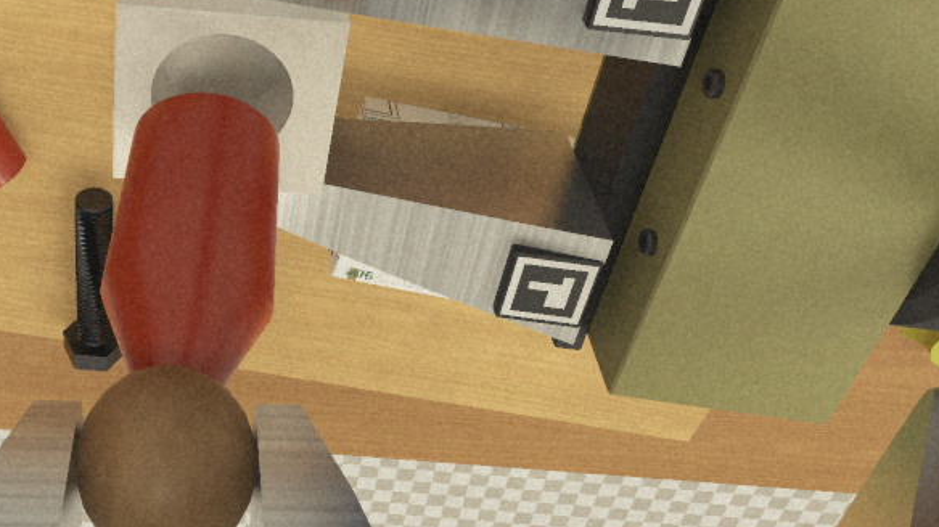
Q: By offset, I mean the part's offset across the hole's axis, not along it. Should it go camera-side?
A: Yes.
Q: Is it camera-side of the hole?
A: No.
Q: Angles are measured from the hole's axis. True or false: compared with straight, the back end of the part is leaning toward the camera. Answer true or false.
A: false
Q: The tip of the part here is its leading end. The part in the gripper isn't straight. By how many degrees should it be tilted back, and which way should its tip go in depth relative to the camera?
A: 12°, tip away from the camera
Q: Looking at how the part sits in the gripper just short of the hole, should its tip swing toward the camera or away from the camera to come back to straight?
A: Its tip should swing 12° away from the camera.
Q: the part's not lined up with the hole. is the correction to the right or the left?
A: to the right
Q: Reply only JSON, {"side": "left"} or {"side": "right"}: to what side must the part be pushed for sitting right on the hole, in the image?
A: {"side": "right"}
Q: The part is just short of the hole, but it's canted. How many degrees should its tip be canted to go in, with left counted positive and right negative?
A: +2°
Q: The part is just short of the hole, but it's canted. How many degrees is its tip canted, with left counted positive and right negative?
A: -2°
